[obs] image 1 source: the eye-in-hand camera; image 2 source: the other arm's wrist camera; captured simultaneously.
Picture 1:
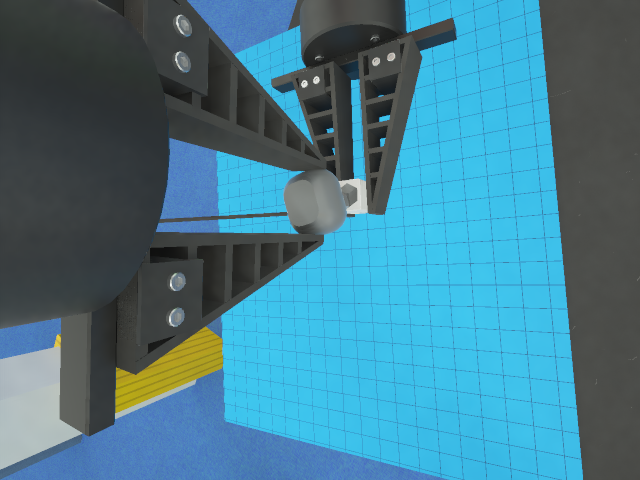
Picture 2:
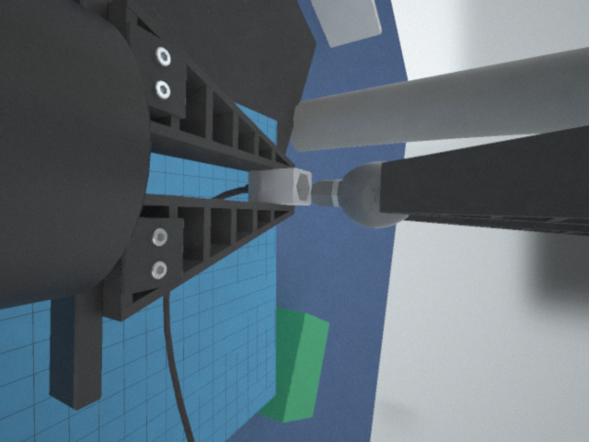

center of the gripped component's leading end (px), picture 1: (341, 203)
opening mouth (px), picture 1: (347, 195)
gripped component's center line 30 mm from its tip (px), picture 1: (312, 203)
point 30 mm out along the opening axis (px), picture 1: (319, 188)
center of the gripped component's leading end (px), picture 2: (314, 192)
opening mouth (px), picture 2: (303, 187)
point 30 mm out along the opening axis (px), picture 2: (373, 185)
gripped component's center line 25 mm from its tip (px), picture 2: (372, 193)
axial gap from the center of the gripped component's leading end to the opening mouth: 3 mm
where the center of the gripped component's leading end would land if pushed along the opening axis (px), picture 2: (307, 192)
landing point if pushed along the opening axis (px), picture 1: (344, 203)
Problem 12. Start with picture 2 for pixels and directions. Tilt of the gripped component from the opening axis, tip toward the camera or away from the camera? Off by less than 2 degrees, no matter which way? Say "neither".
toward
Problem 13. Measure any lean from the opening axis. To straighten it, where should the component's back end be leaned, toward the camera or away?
It should be leaned toward the camera.
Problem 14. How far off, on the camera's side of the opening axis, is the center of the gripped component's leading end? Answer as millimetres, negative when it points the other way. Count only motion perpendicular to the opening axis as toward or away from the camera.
-4
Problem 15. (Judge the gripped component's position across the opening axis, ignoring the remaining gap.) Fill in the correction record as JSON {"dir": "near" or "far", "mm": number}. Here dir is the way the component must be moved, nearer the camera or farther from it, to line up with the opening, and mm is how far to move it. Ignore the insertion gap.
{"dir": "near", "mm": 4}
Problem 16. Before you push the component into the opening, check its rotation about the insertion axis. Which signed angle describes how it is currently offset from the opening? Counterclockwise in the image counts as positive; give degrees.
+11.8°
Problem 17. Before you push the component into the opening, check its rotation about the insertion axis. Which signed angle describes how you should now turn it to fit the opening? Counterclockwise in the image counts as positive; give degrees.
-11.8°
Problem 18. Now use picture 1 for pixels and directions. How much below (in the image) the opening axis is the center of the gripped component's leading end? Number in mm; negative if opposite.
5
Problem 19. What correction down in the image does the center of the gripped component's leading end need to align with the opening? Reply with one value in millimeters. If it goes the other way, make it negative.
-5
